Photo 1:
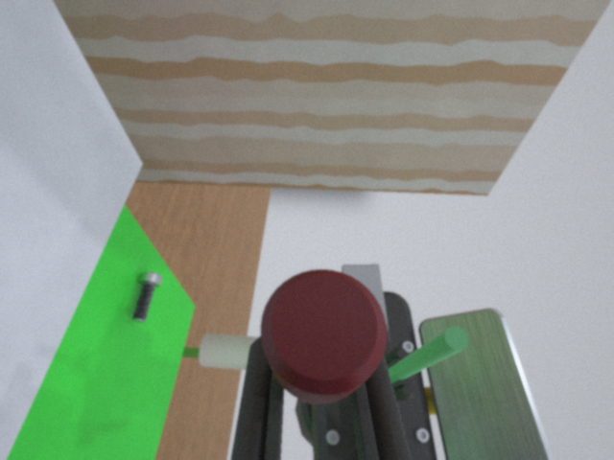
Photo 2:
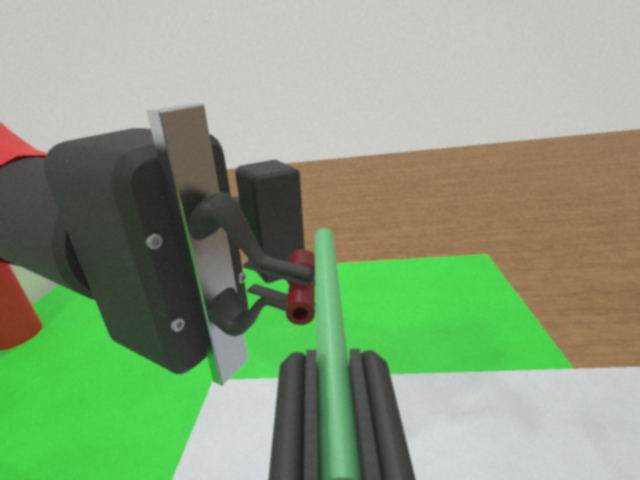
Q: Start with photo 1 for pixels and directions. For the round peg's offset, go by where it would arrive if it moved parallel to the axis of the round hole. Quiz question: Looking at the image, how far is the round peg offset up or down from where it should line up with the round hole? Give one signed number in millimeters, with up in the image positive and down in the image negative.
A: +7.7 mm
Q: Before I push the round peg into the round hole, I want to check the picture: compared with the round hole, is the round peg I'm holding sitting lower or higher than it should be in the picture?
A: higher
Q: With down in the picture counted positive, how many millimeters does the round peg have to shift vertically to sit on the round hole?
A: 7.7 mm
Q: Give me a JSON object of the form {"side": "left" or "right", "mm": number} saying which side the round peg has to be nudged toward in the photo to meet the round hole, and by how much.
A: {"side": "left", "mm": 28.1}
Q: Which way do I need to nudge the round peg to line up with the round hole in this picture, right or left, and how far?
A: Left, 28.1 mm
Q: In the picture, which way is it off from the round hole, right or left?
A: right
